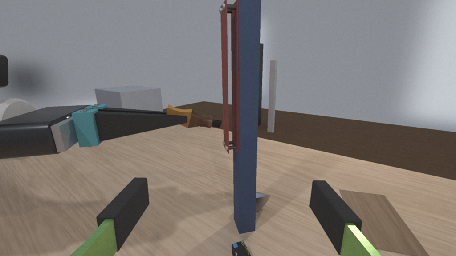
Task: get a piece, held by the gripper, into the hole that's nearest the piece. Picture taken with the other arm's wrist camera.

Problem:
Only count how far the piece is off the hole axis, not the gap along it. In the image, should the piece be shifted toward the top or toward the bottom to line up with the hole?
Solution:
Toward the top
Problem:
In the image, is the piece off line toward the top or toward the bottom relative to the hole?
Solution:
Toward the bottom
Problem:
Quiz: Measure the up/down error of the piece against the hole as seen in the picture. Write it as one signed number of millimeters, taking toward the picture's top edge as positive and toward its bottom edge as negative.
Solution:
-13 mm
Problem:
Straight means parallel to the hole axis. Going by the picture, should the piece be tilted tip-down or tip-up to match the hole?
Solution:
tip-up
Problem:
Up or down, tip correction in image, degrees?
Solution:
Up 15°
